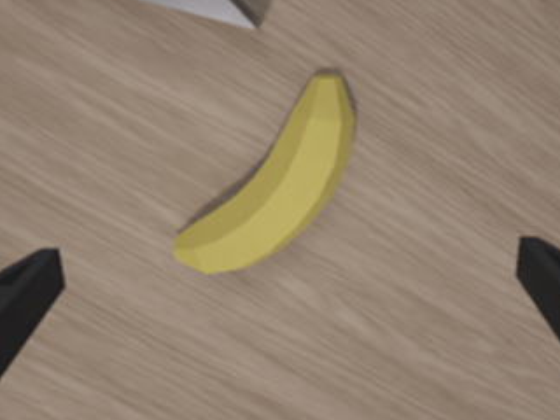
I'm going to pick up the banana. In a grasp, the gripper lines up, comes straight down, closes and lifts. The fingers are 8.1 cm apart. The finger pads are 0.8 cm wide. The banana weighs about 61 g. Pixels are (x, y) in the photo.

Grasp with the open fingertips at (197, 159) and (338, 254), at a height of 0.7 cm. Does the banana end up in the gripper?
Yes
